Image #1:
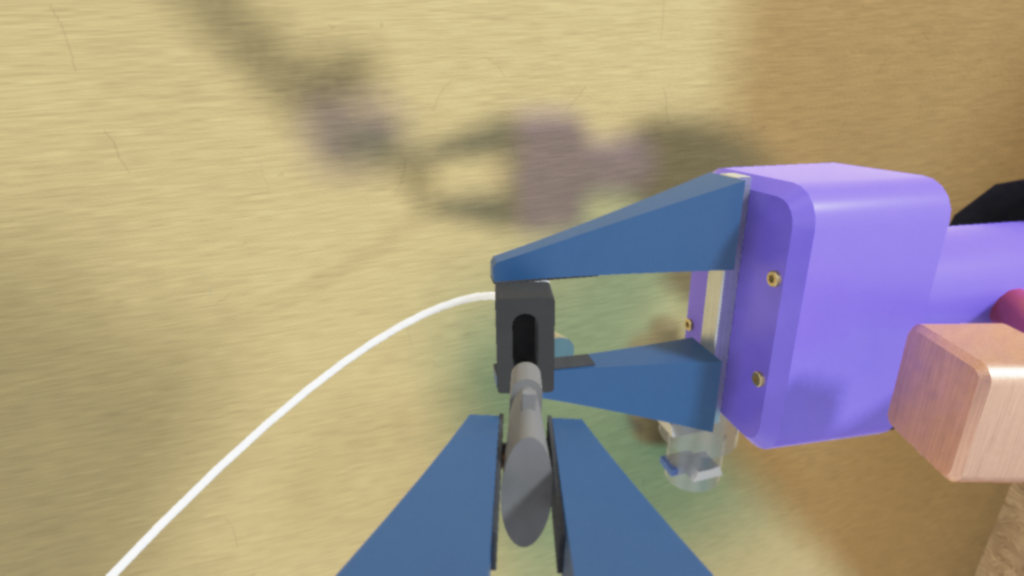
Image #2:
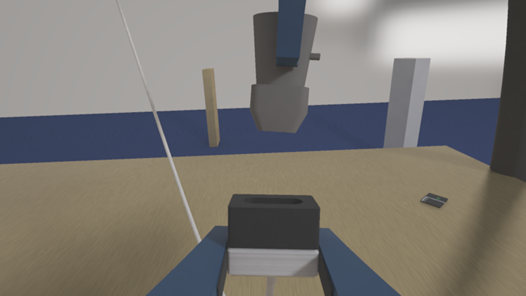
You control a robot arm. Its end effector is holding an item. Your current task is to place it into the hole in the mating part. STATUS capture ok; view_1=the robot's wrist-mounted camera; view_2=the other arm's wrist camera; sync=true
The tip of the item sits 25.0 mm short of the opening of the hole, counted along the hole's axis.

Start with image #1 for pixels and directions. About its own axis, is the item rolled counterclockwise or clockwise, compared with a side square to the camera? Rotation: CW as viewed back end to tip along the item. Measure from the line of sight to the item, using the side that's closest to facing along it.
Clockwise
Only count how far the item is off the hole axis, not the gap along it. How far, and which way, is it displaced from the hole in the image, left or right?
1.7 mm left
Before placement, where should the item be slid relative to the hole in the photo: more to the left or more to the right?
It should be slid more to the right.
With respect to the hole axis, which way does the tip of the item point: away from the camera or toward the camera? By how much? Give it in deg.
Away, 3°
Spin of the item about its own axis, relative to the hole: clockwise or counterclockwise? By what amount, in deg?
Clockwise, 4°
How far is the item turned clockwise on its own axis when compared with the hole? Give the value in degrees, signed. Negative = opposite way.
4
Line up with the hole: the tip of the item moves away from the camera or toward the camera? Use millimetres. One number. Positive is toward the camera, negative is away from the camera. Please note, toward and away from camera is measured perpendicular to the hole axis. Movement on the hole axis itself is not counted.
-1.1
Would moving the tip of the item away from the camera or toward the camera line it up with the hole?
Away
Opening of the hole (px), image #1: (525, 347)
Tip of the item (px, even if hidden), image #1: (524, 387)
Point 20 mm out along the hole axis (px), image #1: (529, 380)
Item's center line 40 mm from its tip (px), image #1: (526, 492)
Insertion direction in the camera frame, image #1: [-0.02, -0.33, 0.94]
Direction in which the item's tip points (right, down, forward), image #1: [0.02, -0.28, 0.96]
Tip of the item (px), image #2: (276, 131)
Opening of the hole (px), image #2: (273, 200)
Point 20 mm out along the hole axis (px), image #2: (274, 145)
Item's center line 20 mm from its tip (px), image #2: (280, 75)
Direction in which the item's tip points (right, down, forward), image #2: [-0.07, 1.00, 0.04]
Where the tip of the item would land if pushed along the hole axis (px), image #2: (275, 199)
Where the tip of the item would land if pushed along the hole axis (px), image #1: (519, 344)
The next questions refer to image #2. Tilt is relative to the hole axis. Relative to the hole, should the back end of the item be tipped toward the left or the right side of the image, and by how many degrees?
Toward the left side, 3 degrees
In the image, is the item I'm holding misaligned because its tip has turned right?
No
